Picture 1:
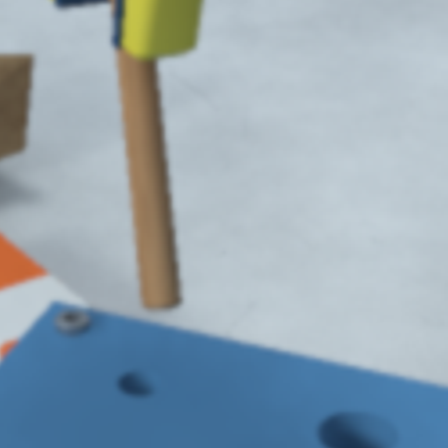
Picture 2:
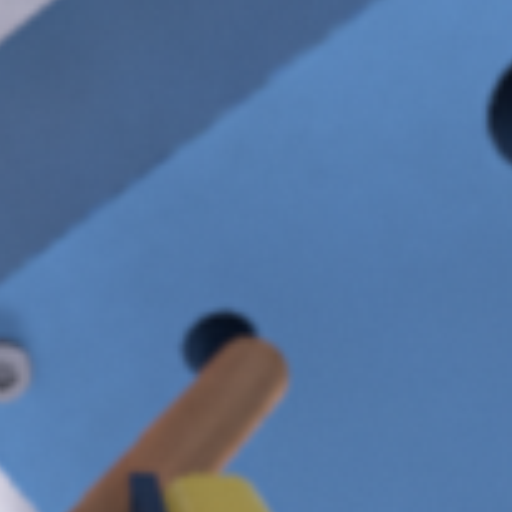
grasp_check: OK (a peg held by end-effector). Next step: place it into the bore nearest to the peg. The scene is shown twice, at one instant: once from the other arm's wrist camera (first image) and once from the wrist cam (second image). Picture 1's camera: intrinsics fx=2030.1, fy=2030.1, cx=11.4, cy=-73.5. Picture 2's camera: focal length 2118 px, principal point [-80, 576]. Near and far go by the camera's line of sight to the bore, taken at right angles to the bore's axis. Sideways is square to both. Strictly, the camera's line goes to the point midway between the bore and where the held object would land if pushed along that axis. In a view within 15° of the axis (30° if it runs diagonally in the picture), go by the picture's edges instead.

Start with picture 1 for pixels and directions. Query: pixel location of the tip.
[162, 308]
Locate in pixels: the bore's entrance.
[139, 383]
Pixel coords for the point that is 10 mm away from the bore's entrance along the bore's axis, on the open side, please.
[138, 314]
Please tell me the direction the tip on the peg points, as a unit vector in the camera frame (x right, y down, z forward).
[0.10, 0.99, -0.08]
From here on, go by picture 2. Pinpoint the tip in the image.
[255, 370]
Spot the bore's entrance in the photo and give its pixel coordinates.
[221, 346]
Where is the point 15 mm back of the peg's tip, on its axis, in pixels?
[193, 439]
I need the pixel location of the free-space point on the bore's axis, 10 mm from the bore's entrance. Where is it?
[240, 407]
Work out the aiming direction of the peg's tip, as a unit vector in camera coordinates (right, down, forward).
[0.39, -0.37, 0.84]
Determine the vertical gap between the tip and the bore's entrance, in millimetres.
10.3
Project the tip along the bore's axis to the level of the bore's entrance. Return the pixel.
[233, 308]
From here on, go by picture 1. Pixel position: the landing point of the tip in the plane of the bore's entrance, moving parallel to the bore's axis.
[163, 380]
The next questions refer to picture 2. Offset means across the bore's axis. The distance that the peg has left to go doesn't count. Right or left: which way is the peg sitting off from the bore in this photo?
right
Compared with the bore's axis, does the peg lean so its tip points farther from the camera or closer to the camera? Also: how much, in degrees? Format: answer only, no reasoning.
16° farther
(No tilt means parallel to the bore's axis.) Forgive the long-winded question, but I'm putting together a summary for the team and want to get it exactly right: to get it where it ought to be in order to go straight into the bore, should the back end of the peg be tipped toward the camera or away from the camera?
Away
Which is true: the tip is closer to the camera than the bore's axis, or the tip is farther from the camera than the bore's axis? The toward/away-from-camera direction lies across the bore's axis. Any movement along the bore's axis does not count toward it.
closer
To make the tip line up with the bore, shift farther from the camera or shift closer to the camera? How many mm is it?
2.6 mm farther
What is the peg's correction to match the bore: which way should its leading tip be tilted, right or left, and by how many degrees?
Left, 20 degrees
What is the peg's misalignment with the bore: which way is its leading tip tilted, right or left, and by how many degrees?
Right, 20 degrees
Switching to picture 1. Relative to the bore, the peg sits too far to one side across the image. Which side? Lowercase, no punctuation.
right
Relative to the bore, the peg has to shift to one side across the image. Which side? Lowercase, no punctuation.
left
